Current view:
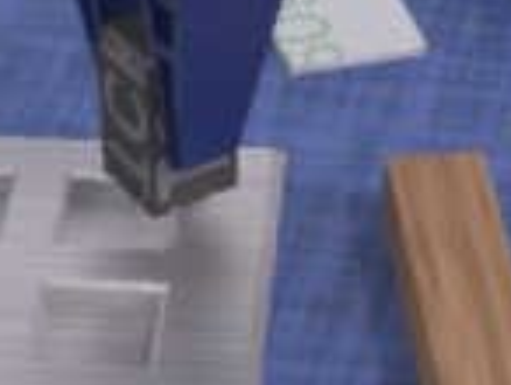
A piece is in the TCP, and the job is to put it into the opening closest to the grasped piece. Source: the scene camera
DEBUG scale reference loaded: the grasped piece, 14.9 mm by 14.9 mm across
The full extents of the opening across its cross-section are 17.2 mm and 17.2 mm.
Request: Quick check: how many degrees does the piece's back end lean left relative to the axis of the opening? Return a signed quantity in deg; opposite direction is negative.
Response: 0

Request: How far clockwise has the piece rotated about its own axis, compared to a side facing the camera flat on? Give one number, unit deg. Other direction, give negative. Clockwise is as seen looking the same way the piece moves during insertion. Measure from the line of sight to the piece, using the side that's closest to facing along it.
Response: -31

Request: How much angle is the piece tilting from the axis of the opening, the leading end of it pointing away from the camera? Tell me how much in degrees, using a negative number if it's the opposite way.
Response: 0

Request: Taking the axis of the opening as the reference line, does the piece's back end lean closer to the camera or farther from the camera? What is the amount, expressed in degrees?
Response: 0 degrees
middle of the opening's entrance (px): [120, 209]
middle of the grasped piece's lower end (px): [170, 179]
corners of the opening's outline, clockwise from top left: [72, 173], [181, 178], [169, 246], [57, 240]
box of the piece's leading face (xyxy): [103, 139, 238, 220]
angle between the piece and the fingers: 0 degrees
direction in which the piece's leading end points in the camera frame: [0.03, 0.76, 0.65]
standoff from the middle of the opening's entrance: 6 mm
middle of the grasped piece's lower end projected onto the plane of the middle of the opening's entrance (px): [171, 209]
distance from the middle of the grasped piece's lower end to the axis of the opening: 8 mm
